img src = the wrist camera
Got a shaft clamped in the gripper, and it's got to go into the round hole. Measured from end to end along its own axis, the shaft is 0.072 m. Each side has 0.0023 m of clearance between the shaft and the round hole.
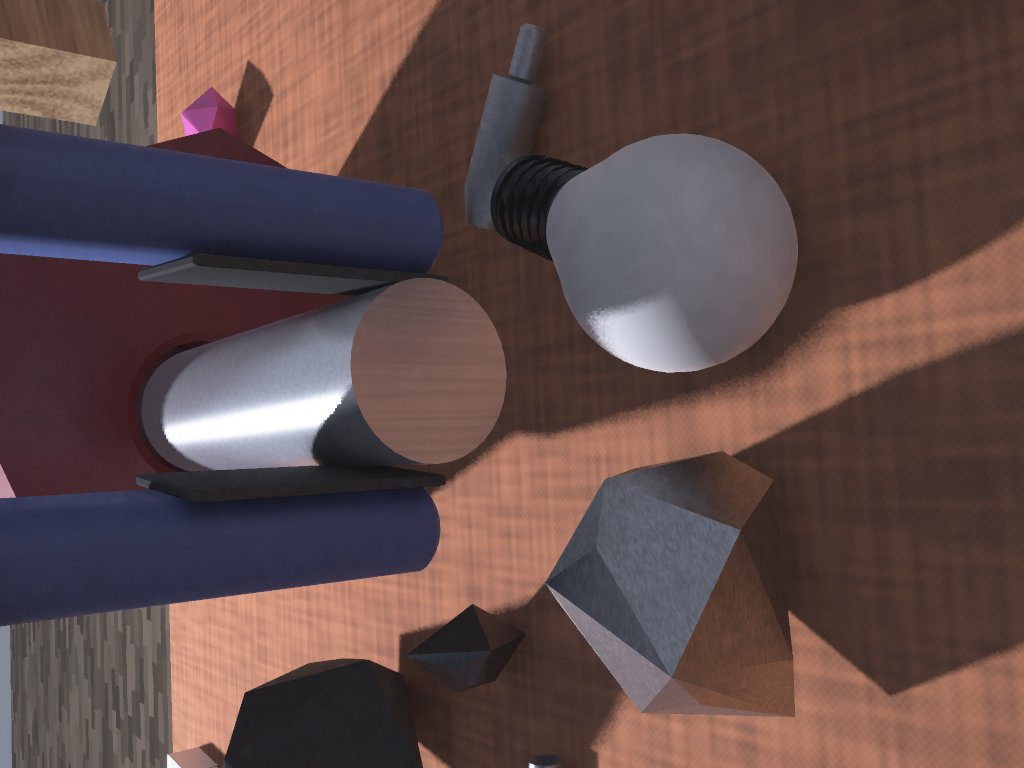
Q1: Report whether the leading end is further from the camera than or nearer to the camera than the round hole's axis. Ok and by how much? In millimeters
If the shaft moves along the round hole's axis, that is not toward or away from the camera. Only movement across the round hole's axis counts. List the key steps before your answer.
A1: Leading end at (204, 410), round hole at (207, 408)
Gap along the axis ≈ 16.9 mm
Pushed straight in, it lands at (171, 407)
Its miss has a component of 36.1 px nearer to the camera
Scale that way ≈ 5.16 px/mm
Offset = 36.1 / 5.16 = 7.0 mm
So: Nearer, 7.0 mm
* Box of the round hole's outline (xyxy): [138, 341, 271, 476]
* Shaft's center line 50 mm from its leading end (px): (343, 386)
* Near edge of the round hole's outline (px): (138, 403)
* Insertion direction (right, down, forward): [-0.62, -0.01, 0.78]
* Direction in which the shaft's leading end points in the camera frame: [-0.62, 0.09, 0.78]
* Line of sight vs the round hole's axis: 21 degrees
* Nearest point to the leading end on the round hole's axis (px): (243, 411)
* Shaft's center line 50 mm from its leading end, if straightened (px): (343, 422)
